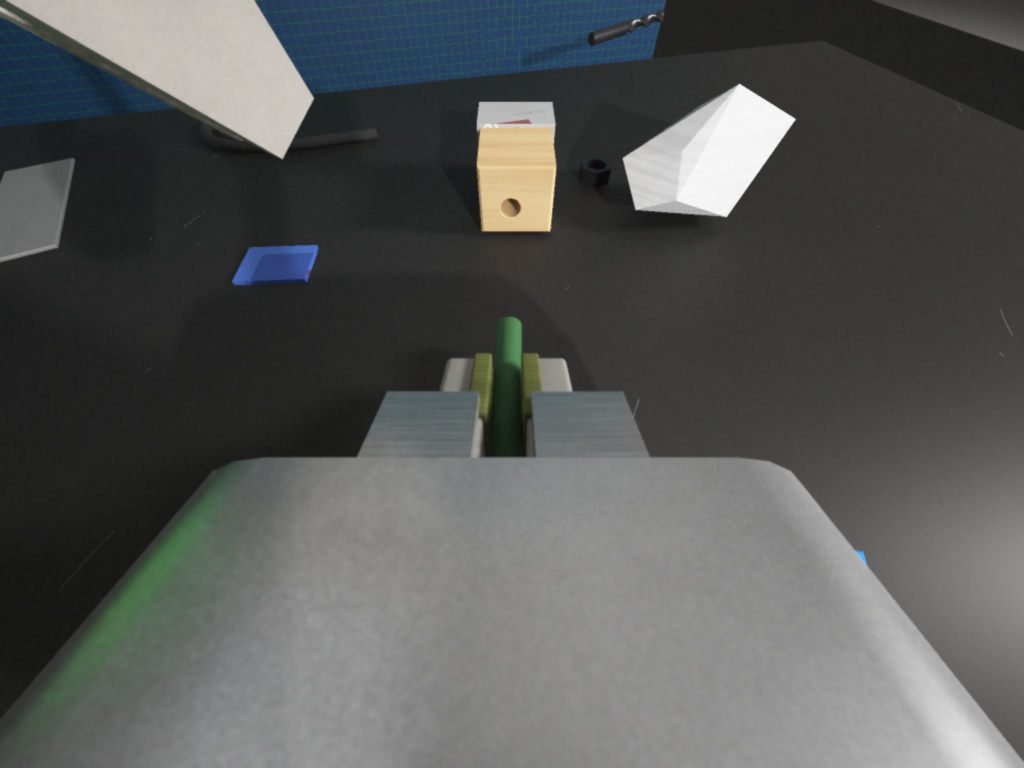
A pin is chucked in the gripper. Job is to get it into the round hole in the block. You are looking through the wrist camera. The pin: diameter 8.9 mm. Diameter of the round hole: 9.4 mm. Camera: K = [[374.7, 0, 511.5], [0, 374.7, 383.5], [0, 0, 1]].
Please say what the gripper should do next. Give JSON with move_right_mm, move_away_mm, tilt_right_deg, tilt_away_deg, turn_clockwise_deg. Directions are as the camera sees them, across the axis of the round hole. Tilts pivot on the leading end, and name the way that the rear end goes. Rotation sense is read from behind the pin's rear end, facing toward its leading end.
{"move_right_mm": 0.4, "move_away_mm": 0.5, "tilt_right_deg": 1, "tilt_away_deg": 0, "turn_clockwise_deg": 0}
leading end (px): (509, 325)
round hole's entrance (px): (510, 208)
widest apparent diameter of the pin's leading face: 25 px
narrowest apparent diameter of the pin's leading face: 17 px
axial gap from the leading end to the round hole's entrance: 74 mm
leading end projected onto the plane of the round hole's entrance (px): (509, 207)
